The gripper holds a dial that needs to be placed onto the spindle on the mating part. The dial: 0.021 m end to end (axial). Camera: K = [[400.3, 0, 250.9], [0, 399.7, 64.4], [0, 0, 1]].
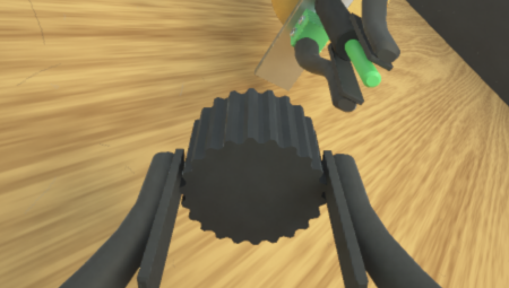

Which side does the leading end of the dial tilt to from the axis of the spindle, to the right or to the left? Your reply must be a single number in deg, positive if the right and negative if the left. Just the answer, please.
1
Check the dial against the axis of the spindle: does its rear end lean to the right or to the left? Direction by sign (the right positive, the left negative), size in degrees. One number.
-1
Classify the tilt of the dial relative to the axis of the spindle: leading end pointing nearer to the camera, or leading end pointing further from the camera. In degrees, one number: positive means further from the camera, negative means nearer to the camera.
-4
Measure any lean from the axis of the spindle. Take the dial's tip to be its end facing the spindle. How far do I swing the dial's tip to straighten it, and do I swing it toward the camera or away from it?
4°, away from the camera
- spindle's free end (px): (372, 80)
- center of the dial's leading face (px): (253, 140)
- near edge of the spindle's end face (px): (371, 75)
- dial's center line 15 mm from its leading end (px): (253, 179)
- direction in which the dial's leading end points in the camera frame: [0.01, -0.48, 0.88]
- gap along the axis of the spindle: 18 mm
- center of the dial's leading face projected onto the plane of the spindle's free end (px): (253, 108)
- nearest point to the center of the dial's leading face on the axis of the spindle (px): (390, 110)
